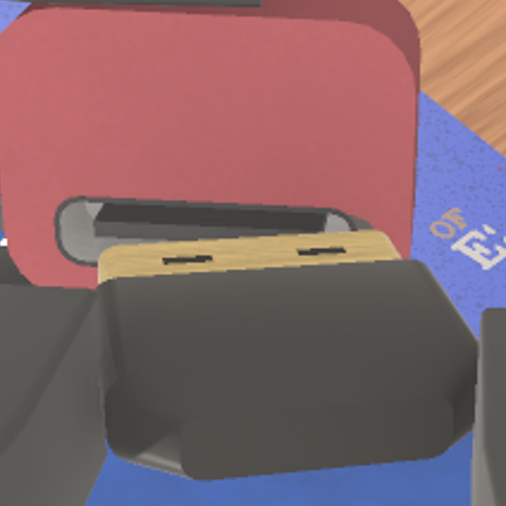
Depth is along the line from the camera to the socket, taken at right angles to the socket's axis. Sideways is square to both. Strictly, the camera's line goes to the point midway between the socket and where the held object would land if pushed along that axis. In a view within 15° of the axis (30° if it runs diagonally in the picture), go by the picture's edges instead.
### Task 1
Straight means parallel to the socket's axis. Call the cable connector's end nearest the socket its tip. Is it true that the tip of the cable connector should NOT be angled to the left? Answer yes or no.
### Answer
yes
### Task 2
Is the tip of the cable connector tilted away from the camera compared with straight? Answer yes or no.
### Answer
yes
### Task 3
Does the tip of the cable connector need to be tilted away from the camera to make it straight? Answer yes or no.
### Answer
no
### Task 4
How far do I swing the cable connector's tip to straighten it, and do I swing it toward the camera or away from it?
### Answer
7°, toward the camera
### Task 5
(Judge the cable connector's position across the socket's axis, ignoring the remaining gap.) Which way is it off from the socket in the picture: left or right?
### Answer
Right
